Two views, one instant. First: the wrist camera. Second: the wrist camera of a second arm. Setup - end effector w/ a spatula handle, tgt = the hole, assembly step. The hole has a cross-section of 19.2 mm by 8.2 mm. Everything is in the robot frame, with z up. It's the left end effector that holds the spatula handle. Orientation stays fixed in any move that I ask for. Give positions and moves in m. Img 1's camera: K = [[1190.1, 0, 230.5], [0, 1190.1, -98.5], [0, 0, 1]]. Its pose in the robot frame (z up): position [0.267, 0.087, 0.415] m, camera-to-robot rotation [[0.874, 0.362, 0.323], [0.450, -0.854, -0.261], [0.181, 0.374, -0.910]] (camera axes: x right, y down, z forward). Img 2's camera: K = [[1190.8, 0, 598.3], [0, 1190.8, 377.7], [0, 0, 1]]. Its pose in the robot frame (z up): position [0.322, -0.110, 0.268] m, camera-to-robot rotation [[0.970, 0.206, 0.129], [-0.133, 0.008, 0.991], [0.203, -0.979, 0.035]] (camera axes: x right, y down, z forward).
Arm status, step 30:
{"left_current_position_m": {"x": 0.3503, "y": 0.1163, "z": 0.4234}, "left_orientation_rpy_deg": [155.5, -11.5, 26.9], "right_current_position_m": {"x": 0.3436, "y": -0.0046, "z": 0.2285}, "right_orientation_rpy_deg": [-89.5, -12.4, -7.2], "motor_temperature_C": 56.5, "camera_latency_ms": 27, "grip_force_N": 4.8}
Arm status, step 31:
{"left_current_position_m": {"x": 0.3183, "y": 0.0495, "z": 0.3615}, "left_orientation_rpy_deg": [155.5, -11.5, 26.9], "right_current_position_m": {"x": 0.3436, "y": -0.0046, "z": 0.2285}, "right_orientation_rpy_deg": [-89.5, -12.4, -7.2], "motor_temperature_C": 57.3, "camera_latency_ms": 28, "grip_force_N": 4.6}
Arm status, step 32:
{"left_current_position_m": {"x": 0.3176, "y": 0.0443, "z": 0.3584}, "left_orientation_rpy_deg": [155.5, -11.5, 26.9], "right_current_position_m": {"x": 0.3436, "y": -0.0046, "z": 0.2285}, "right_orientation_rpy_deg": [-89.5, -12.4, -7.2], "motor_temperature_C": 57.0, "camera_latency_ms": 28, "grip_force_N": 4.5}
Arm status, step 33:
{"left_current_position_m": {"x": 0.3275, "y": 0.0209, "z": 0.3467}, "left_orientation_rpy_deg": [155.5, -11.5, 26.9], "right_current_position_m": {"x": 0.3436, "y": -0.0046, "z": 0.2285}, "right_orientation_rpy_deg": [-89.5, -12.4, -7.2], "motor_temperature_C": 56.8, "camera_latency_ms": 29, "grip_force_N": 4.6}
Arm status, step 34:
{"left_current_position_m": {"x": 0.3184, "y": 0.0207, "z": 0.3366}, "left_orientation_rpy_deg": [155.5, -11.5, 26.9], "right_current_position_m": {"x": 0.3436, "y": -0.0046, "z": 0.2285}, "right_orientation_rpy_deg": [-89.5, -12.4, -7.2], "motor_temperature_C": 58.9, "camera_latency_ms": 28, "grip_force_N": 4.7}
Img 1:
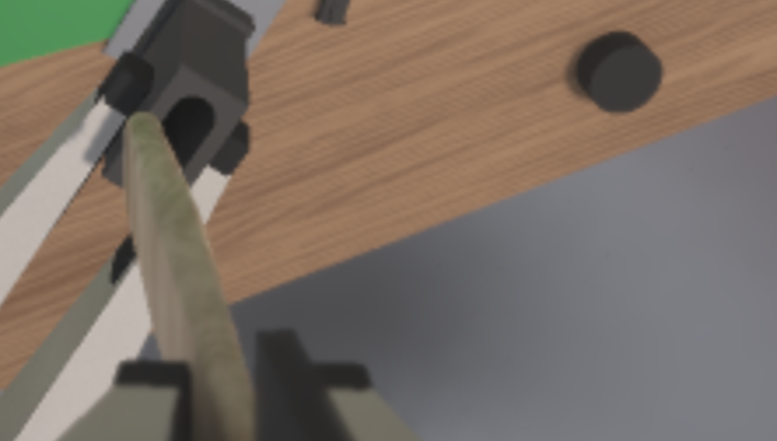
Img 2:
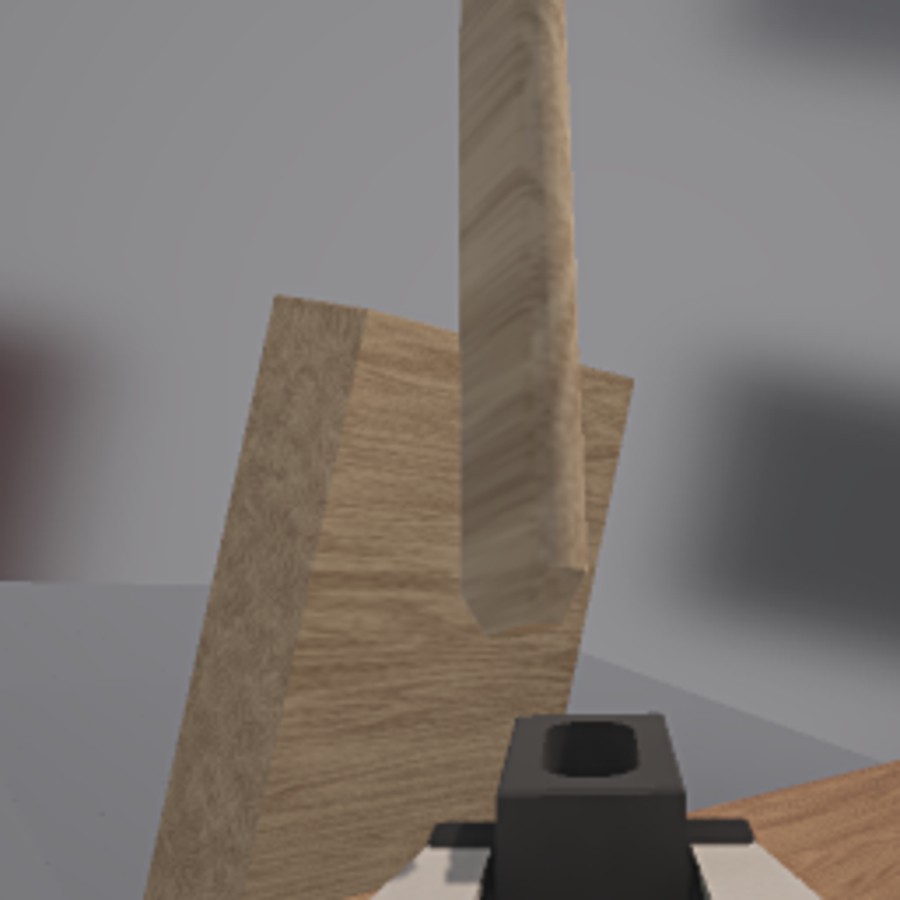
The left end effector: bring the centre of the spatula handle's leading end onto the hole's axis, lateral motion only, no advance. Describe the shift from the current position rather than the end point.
{"x": 0.0057, "y": 0.0005, "z": 0.0012}
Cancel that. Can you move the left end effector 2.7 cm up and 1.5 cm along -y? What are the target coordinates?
{"x": 0.3184, "y": 0.0057, "z": 0.3636}
